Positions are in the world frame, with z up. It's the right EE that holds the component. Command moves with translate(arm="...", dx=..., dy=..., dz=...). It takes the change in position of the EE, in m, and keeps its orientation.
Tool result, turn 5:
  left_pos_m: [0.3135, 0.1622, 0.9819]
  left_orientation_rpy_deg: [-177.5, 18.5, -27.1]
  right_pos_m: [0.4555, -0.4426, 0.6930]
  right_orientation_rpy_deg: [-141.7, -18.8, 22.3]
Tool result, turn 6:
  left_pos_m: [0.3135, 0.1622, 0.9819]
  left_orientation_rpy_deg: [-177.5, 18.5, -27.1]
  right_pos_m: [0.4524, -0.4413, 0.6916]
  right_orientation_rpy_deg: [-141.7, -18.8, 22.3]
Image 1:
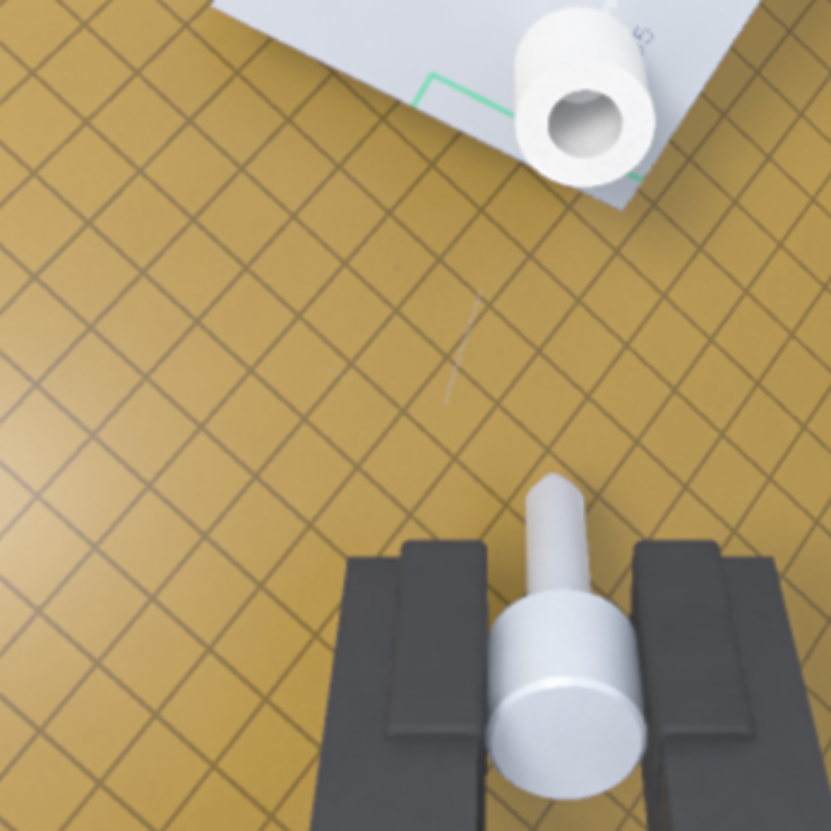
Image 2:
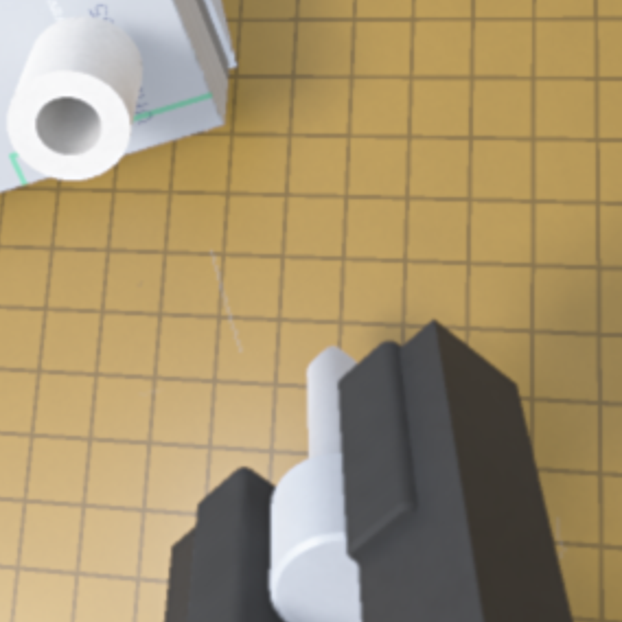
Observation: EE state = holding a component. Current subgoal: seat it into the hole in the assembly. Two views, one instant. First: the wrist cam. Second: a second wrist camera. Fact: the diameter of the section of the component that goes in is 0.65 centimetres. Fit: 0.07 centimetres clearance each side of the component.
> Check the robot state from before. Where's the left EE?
[0.3135, 0.1622, 0.9819]
